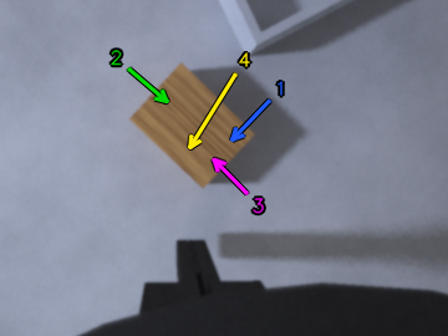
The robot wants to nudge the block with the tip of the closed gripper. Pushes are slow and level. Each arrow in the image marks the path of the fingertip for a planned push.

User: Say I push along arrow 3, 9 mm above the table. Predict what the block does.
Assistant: It slides along with almost no turn.
